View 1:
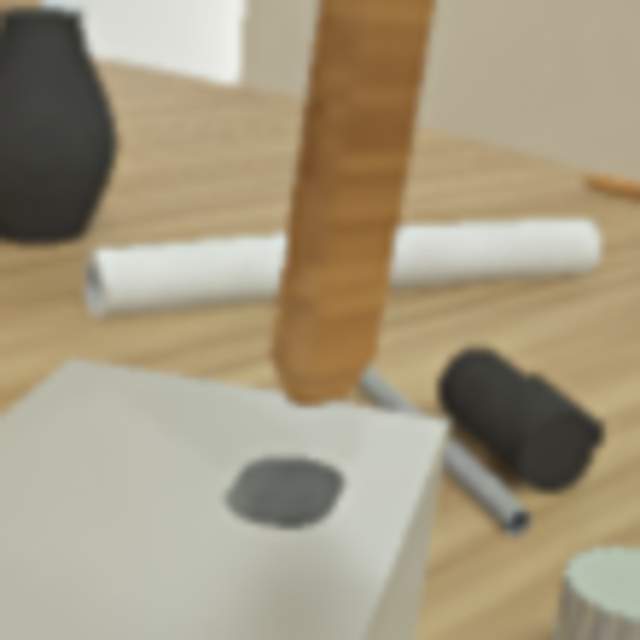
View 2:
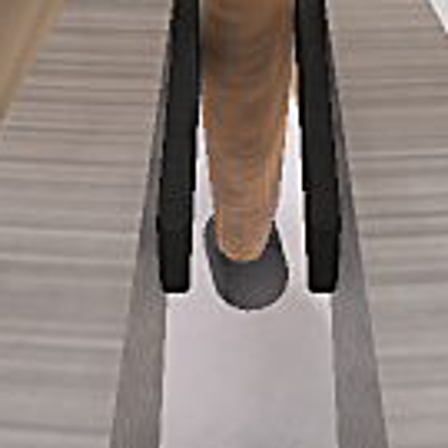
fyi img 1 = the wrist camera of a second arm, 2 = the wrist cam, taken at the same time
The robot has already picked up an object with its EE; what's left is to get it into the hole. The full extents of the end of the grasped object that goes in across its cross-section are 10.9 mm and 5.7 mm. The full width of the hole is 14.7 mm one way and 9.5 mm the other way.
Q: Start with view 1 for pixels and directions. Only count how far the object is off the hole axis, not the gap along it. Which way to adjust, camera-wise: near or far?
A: Near.
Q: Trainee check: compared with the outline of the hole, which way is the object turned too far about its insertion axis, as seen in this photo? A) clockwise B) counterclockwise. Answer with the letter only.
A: A
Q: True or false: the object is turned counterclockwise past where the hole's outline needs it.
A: False
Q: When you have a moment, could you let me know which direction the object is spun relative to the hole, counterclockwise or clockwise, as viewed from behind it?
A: Clockwise
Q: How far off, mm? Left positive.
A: -1.9 mm
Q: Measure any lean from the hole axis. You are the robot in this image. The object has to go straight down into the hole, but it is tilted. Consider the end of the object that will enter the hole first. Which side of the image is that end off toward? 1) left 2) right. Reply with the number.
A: 1
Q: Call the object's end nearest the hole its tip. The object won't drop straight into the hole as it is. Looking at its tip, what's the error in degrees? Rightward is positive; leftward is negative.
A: -4°
